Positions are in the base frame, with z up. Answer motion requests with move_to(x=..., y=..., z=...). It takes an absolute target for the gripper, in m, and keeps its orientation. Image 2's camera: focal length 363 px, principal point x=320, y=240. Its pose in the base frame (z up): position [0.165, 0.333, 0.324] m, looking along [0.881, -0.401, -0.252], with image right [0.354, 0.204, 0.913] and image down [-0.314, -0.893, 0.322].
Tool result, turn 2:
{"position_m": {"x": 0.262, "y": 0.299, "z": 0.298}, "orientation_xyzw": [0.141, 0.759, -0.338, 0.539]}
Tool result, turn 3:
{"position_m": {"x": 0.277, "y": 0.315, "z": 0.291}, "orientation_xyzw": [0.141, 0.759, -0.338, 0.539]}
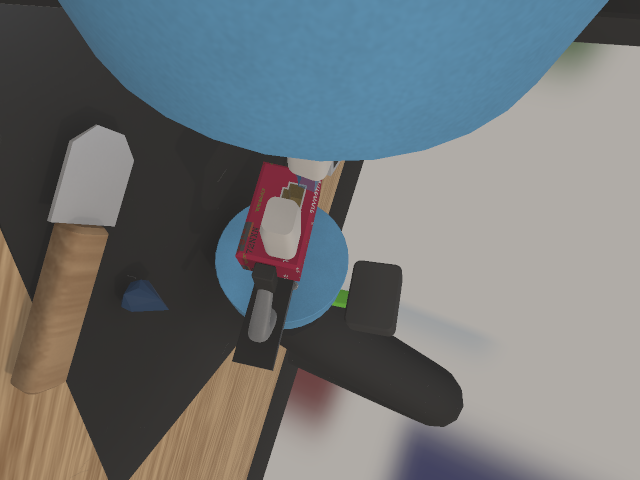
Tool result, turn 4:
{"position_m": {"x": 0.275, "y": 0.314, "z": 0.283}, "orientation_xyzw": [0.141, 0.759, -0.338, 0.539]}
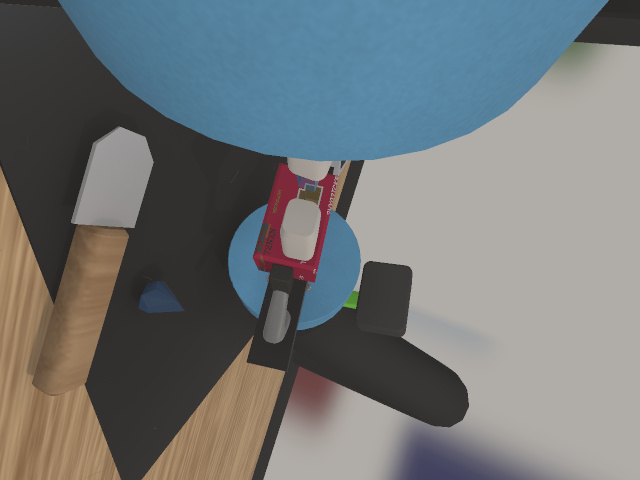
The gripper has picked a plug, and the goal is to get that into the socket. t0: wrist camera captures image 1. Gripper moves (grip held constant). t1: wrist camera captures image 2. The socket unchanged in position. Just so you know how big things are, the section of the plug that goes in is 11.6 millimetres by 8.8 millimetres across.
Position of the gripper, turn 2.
{"x": 0.262, "y": 0.299, "z": 0.298}
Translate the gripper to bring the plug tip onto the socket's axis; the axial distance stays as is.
move_to(x=0.278, y=0.317, z=0.282)
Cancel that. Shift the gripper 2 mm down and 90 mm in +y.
move_to(x=0.275, y=0.404, z=0.281)
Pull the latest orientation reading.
[0.141, 0.759, -0.338, 0.539]
